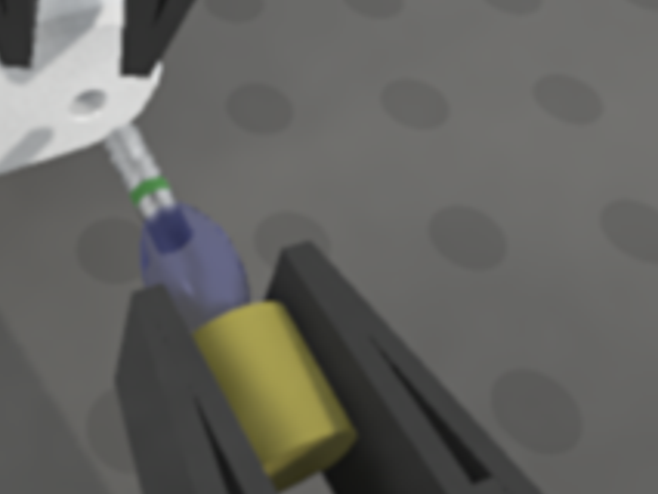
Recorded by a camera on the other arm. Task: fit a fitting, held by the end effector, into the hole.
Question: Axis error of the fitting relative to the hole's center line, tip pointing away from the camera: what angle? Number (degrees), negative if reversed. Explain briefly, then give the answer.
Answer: Tip at [120, 135]
30 mm back along its center line: [239, 365]
If it were straight, that would be at [245, 354]
The difference has a component of 6.9 px farther from the camera
At about 3.92 px/mm, that's 6.9 / 3.92 = 1.8 mm
Its rear end leans asin(1.8 / 30) = 3° that way, so its tip points closer to the camera
So: -3
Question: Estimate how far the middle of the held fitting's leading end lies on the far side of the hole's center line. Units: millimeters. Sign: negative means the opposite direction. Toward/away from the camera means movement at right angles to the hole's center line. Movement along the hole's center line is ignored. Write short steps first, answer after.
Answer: Tip at [120, 135], hole at [87, 104]
Gap along the axis ≈ 8.5 mm
Pushed straight in, it lands at [92, 86]
Its miss has a component of 13.5 px closer to the camera
Scale that way ≈ 4.85 px/mm
Offset = 13.5 / 4.85 = 2.8 mm
So: -2.8
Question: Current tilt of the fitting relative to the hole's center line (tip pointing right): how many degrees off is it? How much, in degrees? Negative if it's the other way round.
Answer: 2
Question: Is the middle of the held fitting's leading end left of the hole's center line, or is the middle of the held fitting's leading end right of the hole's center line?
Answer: Right
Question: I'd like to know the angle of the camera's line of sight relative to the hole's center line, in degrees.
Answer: 53°
